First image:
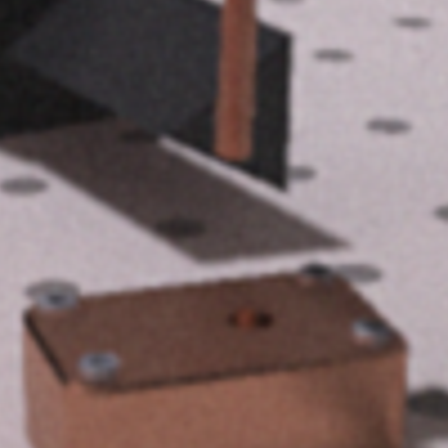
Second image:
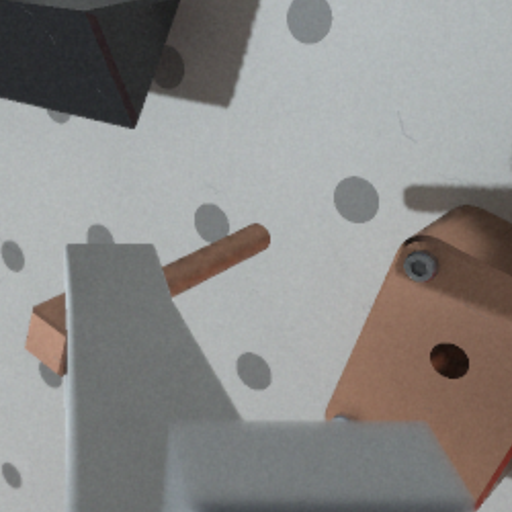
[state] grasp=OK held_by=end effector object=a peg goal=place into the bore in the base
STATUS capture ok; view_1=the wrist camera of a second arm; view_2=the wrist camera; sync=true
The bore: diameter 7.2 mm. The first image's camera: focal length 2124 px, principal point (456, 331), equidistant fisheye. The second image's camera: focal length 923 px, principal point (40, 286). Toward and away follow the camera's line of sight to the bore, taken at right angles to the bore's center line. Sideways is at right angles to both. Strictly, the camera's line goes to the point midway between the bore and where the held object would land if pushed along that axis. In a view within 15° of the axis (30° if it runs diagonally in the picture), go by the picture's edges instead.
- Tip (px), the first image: (232, 154)
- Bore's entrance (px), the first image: (250, 319)
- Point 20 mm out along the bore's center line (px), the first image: (253, 190)
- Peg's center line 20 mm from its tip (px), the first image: (238, 34)
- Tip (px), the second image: (258, 236)
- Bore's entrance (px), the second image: (449, 360)
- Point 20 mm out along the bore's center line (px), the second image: (399, 406)
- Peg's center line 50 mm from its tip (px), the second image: (80, 325)
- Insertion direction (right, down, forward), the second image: [0.70, -0.33, 0.63]
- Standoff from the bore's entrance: 11.9 mm
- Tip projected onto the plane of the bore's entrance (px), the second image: (292, 218)
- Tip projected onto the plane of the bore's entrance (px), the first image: (231, 223)
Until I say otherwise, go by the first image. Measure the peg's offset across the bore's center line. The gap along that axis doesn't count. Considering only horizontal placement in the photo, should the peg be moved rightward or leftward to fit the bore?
It should be moved rightward.
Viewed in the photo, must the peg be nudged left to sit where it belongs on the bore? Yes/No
No
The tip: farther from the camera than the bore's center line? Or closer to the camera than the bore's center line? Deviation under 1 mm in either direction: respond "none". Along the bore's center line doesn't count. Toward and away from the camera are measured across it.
Farther
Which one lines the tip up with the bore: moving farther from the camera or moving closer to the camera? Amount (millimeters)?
Closer, 39.0 mm
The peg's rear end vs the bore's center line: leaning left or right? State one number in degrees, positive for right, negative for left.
1
